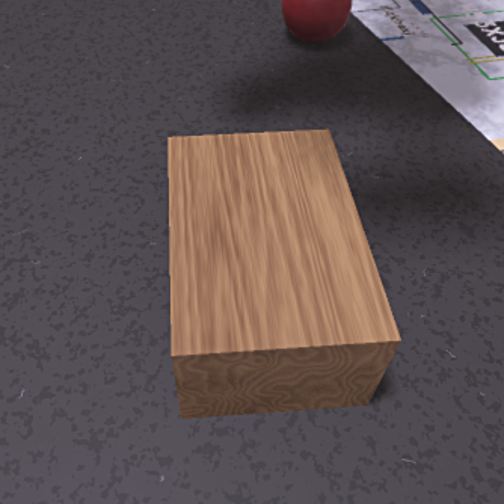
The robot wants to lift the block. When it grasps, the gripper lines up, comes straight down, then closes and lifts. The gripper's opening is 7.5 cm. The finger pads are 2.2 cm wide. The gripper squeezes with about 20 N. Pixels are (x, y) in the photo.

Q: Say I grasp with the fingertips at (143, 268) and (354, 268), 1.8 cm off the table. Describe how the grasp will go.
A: It's held firmly, and lifts cleanly.
